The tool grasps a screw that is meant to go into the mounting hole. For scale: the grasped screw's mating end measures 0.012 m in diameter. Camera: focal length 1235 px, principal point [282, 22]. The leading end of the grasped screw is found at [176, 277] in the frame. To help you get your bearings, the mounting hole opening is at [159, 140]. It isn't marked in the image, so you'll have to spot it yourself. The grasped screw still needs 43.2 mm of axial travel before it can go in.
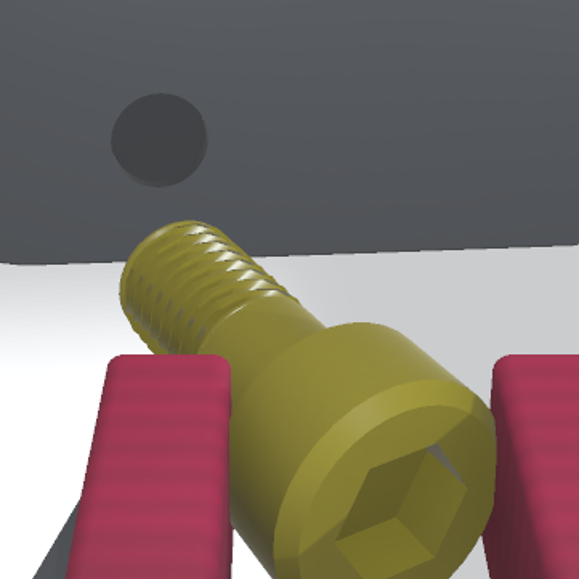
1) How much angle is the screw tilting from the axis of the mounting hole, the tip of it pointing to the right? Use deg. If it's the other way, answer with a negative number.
-15
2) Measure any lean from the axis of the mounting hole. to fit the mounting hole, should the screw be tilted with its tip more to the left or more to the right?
right
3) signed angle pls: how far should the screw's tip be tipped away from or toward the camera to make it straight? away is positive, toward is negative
+11°
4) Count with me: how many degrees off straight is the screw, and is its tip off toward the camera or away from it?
11 degrees, toward the camera.
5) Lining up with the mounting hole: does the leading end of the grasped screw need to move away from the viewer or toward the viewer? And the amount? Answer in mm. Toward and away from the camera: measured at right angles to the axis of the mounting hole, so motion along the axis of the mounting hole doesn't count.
0 mm
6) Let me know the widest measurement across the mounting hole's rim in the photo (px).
98 px
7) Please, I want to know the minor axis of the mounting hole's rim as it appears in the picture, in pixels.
93 px
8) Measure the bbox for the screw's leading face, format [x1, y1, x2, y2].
[117, 219, 231, 334]
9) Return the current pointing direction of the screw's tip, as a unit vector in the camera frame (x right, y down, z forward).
[-0.48, -0.26, 0.84]
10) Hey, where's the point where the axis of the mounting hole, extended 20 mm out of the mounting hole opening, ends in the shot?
[177, 187]
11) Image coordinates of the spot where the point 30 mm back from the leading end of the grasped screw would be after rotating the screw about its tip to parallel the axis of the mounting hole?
[223, 437]
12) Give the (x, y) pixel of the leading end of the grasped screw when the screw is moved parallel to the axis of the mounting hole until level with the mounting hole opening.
[138, 151]
